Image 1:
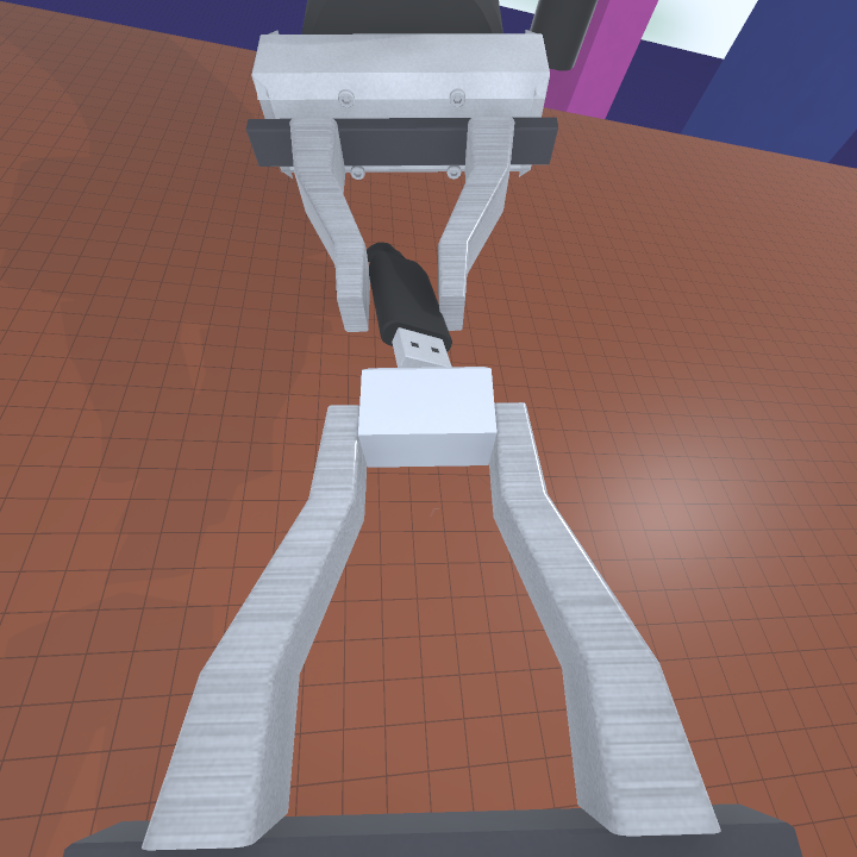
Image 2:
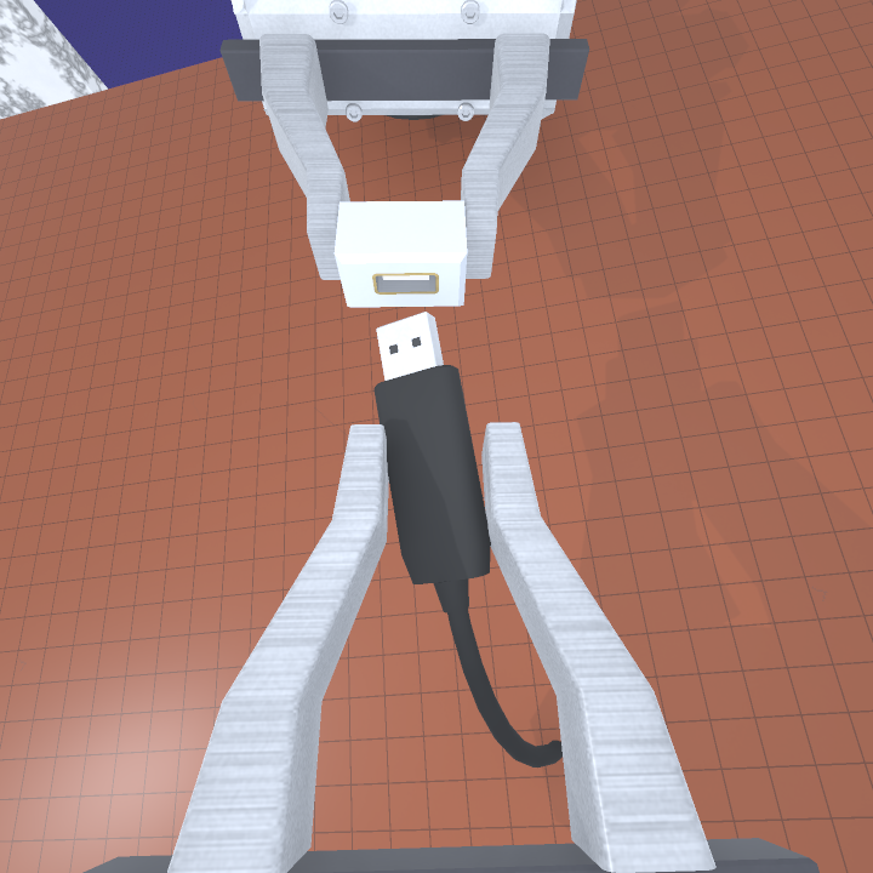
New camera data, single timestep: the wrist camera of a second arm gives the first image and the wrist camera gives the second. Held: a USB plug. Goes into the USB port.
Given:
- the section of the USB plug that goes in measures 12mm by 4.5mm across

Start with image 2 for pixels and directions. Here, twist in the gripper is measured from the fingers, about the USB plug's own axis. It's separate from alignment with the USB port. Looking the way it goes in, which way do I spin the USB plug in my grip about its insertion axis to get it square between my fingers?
Clockwise

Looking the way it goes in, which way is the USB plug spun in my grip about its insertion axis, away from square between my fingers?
Counterclockwise

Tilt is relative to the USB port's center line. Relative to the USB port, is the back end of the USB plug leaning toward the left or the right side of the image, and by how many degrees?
Toward the right side, 10 degrees

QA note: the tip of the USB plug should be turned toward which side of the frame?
Right

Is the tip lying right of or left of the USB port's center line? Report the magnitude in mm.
left, 0.1 mm

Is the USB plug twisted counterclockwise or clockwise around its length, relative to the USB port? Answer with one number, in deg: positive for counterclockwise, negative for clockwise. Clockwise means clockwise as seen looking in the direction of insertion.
+25

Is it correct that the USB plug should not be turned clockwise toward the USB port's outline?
No

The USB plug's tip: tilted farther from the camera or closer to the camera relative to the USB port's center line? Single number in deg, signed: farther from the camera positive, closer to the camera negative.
-18

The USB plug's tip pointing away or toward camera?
toward

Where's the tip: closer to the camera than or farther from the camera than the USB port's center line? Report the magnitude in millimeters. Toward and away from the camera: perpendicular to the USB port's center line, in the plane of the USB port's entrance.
farther, 4.4 mm

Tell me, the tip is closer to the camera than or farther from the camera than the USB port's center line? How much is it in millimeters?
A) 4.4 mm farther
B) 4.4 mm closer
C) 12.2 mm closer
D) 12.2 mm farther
A
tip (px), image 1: (425, 369)
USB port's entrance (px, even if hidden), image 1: (423, 382)
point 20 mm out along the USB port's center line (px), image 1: (423, 310)
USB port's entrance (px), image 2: (406, 283)
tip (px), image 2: (405, 322)
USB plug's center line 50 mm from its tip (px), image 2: (447, 561)
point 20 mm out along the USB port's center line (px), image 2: (404, 364)
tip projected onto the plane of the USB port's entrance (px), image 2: (405, 298)
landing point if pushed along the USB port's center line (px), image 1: (425, 393)

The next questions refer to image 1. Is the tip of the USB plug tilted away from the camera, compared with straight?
No

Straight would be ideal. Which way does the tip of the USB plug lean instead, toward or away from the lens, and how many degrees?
Toward the lens, 19°

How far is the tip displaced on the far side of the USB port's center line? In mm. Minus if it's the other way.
+4.4

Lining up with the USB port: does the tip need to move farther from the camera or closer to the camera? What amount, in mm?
closer, 4.4 mm
